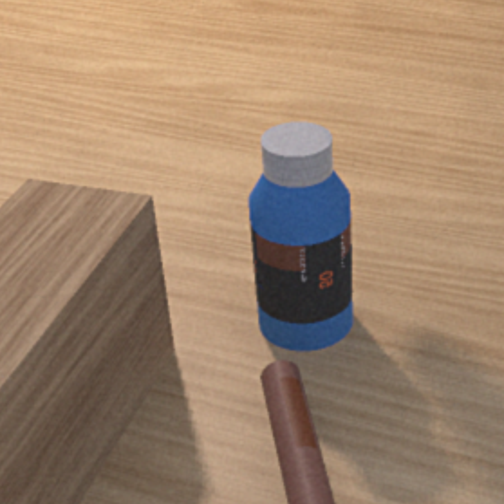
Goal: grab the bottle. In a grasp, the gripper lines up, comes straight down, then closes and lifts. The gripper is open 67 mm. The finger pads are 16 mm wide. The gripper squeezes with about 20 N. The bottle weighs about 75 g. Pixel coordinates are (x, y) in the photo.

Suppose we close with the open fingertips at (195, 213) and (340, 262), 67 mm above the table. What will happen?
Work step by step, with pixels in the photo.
Way in: clear.
Between the pads: nothing. They close 7 mm to the side of it.
Answer: The fingers miss it, and close on air.
